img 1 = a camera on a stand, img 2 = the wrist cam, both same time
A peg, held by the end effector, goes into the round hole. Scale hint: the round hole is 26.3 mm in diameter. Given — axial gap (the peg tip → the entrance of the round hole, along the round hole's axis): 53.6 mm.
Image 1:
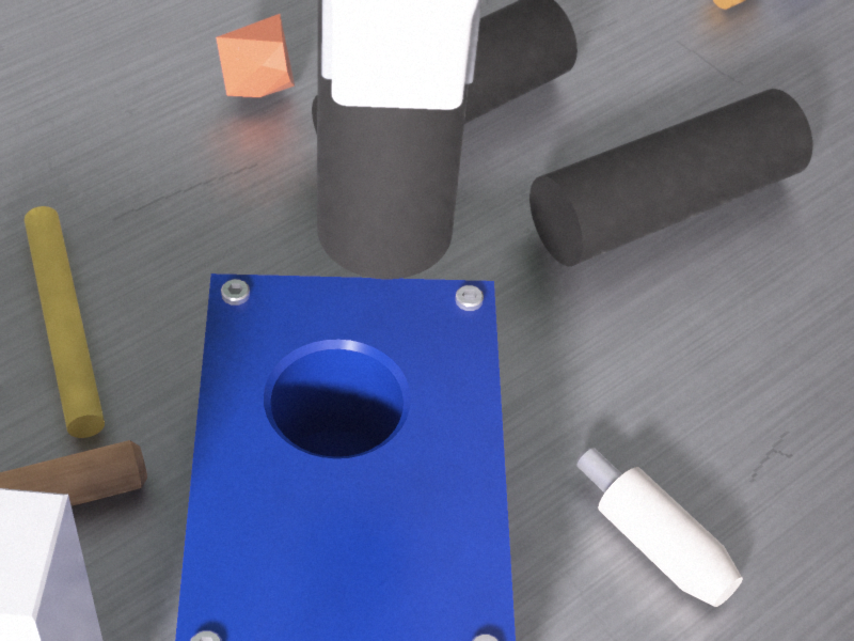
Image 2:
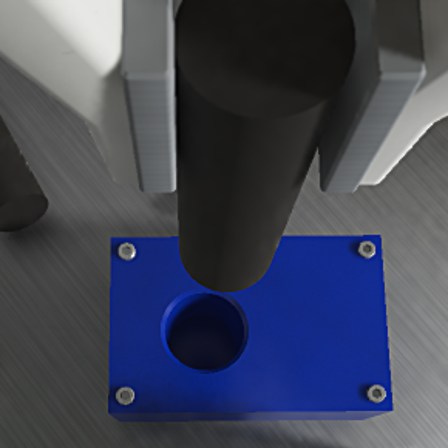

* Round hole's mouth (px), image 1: (337, 397)
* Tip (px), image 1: (384, 227)
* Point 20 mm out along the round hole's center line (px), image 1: (338, 334)
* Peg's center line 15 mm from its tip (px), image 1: (388, 164)
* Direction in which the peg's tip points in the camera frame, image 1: [-0.06, 0.63, 0.78]
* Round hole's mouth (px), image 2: (204, 330)
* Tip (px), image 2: (226, 246)
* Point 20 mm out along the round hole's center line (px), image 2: (206, 313)
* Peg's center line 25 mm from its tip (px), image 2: (234, 198)
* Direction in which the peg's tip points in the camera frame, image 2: [0.00, 0.17, 0.98]
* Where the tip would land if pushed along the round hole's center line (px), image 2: (215, 308)
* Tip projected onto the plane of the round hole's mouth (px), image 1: (374, 412)

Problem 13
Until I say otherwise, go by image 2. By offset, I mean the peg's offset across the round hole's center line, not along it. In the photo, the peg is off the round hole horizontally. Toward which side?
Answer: The right side

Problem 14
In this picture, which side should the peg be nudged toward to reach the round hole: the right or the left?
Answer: It should be nudged toward the left.

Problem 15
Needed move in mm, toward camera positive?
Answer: 8 mm
